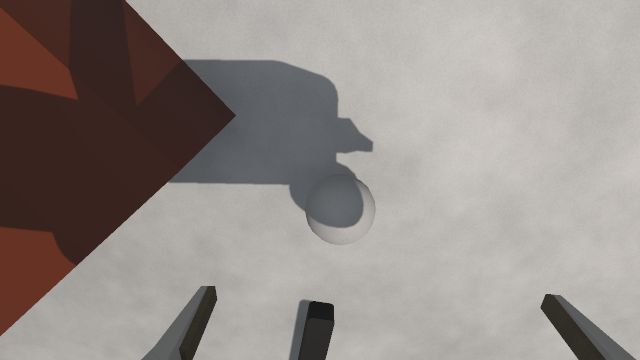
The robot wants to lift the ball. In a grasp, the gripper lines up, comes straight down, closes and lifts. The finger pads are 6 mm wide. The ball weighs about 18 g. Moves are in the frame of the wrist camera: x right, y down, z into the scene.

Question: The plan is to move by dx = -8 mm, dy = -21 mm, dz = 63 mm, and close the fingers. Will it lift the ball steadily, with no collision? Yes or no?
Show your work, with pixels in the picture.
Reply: Open fingertips: (239, 207) and (439, 211)
Their height above the table: 34 mm
Way in: clear.
The fingers overlap it by 3 mm from their tips.
They meet a corner or a slope.
That's too steep for friction to hold.
Answer: No
